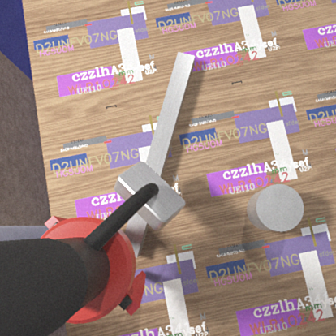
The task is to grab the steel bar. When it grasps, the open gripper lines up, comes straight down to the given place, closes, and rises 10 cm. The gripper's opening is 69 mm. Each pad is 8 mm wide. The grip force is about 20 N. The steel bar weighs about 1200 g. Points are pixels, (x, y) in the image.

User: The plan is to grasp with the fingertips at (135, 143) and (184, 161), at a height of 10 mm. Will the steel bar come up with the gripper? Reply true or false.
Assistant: true
